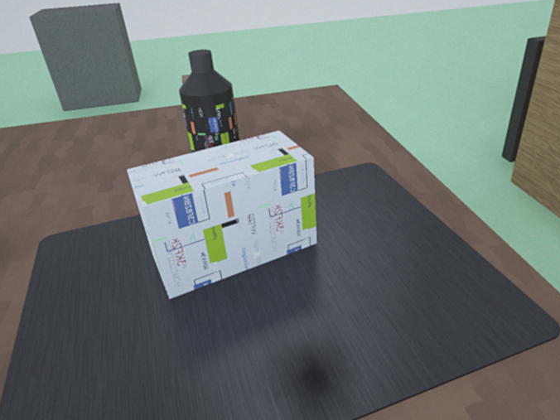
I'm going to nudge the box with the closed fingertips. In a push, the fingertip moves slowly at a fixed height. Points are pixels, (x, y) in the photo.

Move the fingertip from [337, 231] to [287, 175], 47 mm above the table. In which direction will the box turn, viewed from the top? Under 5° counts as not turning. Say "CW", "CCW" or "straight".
CCW
